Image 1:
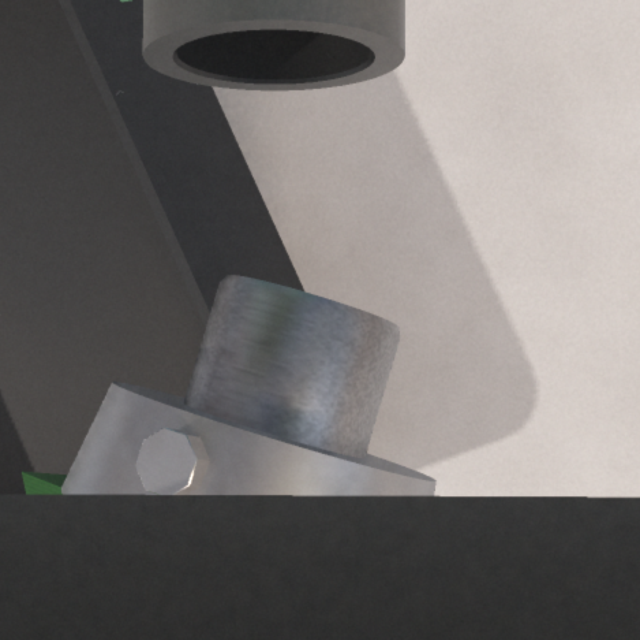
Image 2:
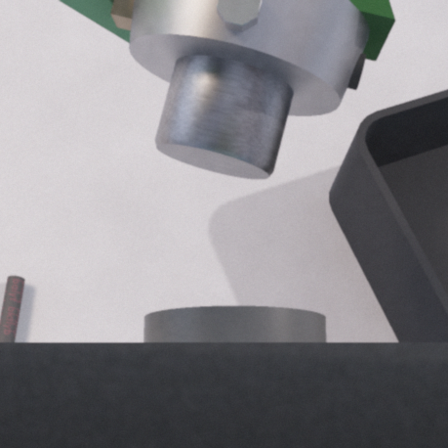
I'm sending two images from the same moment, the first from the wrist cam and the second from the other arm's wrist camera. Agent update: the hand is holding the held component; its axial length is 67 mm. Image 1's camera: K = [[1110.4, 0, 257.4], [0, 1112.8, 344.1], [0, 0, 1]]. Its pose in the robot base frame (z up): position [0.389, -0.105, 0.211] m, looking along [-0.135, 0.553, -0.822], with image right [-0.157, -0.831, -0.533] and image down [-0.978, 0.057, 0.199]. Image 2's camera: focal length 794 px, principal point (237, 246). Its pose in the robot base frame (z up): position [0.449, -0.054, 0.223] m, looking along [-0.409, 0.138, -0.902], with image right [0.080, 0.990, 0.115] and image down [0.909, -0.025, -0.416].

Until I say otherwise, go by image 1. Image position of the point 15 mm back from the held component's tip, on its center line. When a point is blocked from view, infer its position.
(276, 422)

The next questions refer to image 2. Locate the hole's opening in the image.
(235, 318)

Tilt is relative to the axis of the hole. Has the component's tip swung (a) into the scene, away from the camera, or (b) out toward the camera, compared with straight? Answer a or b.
a

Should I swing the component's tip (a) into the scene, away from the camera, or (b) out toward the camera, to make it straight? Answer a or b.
b

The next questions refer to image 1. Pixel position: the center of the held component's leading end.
(312, 301)

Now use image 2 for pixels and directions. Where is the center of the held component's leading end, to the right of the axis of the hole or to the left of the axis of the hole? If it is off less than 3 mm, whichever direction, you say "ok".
left

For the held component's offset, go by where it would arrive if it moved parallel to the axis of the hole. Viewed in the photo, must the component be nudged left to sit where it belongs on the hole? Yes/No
No

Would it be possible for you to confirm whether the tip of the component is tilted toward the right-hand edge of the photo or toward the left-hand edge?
It is tilted toward the left-hand edge.

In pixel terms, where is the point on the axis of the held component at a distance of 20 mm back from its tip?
(240, 58)

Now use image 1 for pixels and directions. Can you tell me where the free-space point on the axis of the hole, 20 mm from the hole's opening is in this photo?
(272, 227)

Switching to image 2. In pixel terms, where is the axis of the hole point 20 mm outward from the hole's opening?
(235, 205)

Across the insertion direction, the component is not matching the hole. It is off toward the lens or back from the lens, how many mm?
Back from the lens, 2.5 mm.

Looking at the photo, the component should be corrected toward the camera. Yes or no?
Yes

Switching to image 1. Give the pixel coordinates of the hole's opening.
(273, 59)

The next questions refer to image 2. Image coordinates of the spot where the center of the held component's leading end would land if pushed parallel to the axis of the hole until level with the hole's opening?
(211, 320)

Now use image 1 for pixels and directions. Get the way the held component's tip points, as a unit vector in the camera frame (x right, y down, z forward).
[0.29, -0.96, 0.03]

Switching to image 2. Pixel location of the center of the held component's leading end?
(212, 162)

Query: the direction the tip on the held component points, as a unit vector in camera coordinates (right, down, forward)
[-0.25, 0.97, -0.07]

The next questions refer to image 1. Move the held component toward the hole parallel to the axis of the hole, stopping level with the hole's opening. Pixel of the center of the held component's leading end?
(313, 60)
